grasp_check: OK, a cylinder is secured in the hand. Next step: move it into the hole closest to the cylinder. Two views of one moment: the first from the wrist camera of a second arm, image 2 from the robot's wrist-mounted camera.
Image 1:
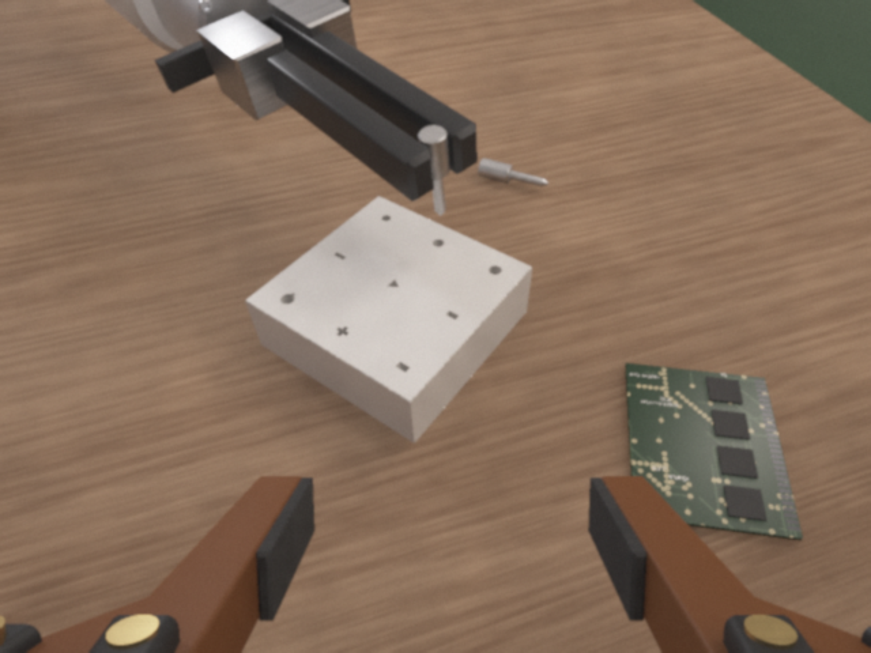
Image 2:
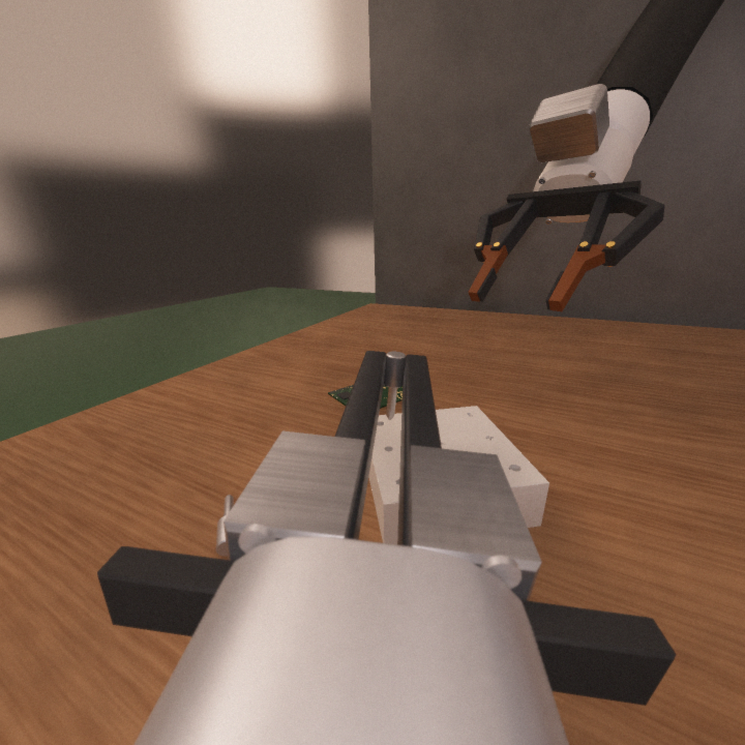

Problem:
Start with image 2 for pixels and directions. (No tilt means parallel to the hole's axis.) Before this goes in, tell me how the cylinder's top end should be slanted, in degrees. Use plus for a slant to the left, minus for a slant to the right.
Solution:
+5.4°

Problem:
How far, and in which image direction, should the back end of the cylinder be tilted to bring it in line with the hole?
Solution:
5.4° to the left

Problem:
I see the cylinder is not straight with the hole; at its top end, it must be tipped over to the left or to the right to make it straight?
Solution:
It must be tipped to the left.

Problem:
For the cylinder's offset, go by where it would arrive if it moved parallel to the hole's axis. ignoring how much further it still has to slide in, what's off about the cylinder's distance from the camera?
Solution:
it's too far
